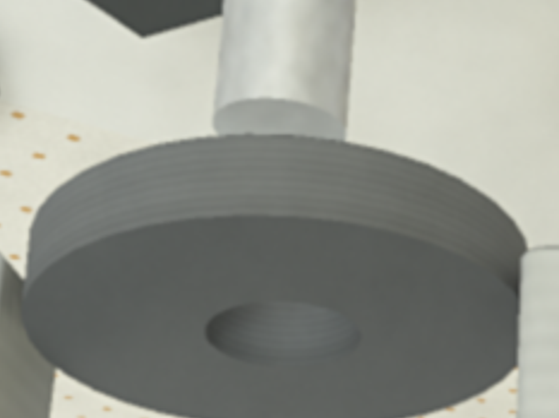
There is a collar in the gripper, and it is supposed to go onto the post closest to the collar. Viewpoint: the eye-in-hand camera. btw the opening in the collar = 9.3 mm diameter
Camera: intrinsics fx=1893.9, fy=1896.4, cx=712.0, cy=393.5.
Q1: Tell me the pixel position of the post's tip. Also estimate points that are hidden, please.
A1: (279, 129)

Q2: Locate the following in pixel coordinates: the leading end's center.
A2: (286, 259)

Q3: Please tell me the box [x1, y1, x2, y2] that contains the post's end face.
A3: [212, 97, 346, 159]

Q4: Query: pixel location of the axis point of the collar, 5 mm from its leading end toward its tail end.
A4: (283, 332)

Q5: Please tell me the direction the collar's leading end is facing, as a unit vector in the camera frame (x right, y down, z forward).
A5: [-0.06, -0.92, 0.40]

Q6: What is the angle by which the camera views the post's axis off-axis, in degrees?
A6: 63°

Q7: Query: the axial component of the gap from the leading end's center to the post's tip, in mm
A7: 8.9 mm

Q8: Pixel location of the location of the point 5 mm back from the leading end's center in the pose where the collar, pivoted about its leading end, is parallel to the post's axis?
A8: (280, 334)

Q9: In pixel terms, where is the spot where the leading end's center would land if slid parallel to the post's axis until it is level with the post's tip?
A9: (297, 129)

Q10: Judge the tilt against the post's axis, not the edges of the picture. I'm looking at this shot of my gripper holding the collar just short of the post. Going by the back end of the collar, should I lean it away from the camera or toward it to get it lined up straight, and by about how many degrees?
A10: Away from the camera, 4°

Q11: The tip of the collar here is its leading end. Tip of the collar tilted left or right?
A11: Left

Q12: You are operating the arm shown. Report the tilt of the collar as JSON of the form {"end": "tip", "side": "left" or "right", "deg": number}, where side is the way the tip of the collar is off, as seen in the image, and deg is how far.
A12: {"end": "tip", "side": "left", "deg": 2}
